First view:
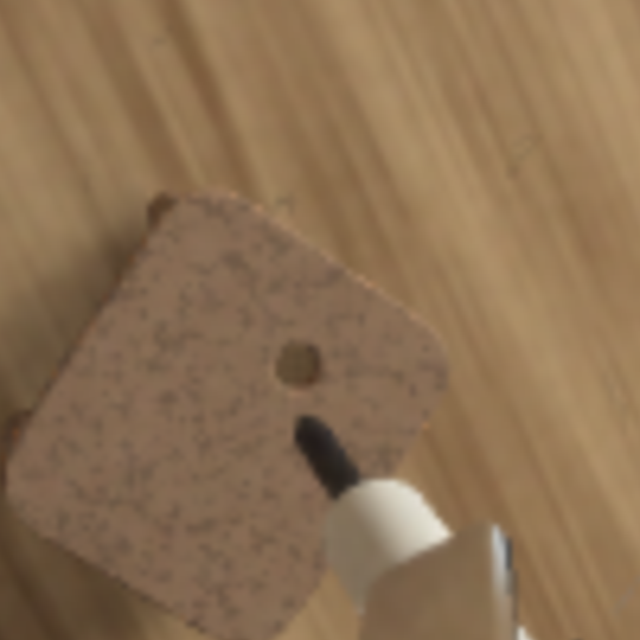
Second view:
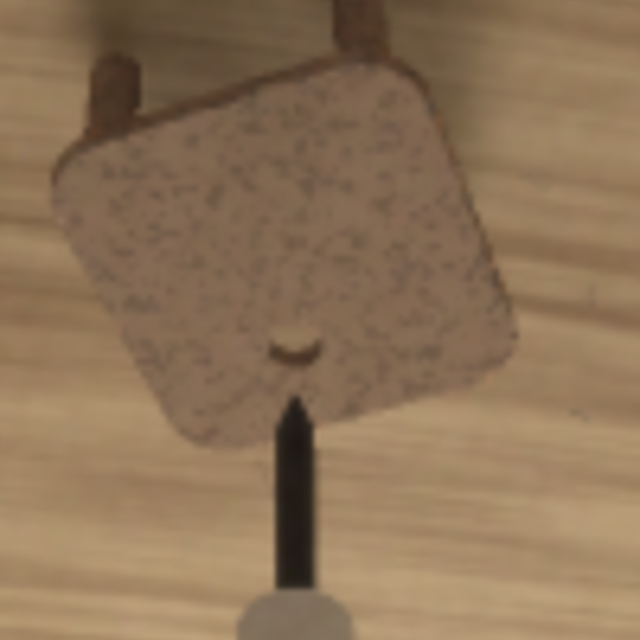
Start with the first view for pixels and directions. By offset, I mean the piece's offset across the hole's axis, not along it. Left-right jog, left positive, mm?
-2.9 mm

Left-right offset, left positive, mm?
2.9 mm

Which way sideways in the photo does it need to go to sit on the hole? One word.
right

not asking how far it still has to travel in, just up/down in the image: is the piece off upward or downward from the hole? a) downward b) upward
a

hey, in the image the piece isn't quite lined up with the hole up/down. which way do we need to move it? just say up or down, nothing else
up

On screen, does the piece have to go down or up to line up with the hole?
Up

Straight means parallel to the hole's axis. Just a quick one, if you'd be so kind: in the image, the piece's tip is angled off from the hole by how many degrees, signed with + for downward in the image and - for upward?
-4°

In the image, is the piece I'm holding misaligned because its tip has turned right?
Yes

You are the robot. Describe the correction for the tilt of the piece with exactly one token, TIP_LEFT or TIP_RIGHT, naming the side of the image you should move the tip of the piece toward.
TIP_LEFT

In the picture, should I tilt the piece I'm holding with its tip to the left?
Yes
